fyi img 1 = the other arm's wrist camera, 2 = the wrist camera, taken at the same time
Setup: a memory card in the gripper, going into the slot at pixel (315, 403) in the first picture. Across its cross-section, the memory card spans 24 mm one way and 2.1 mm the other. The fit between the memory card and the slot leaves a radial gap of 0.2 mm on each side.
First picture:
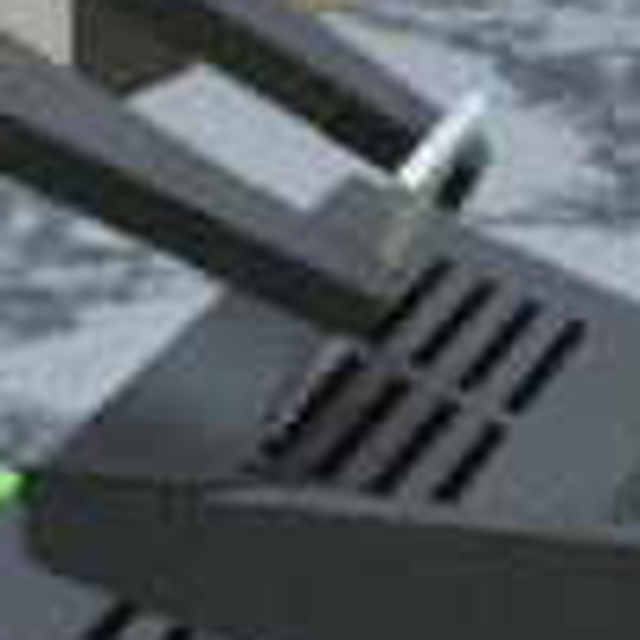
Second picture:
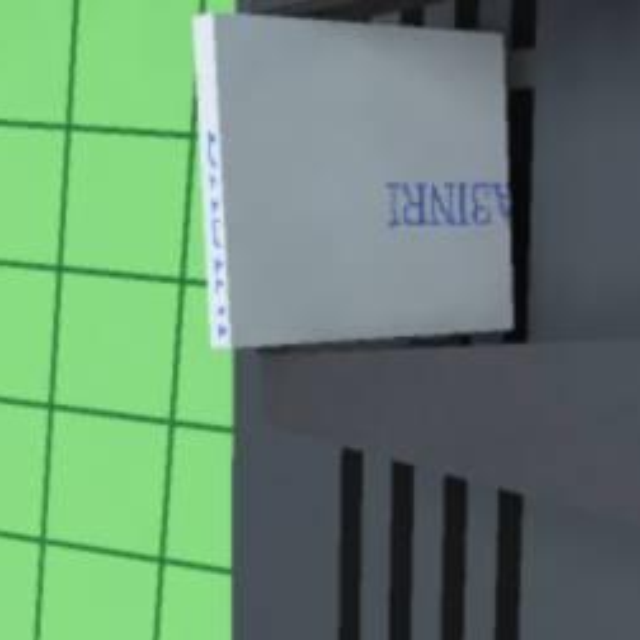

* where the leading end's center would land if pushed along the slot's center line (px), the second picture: [527, 186]
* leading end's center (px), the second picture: [500, 184]
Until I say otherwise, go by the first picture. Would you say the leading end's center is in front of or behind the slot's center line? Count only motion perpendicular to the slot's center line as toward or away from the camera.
in front
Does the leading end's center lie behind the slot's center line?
no
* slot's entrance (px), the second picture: [517, 234]
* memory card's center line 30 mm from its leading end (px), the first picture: [435, 152]
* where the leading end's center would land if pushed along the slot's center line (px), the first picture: [293, 416]
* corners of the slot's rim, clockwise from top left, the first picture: [348, 351], [369, 361], [279, 459], [257, 448]
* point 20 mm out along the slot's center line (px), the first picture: [370, 245]
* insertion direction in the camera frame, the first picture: [-0.21, 0.79, 0.58]
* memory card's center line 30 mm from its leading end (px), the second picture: [230, 183]
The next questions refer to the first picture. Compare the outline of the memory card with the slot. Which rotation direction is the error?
Counterclockwise
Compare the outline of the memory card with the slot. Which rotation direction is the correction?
Clockwise
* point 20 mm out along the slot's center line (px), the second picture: [381, 229]
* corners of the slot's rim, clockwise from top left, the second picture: [508, 88], [534, 87], [526, 379], [501, 378]
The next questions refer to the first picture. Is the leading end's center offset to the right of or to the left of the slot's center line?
left
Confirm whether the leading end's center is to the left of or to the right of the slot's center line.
left
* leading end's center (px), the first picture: [304, 383]
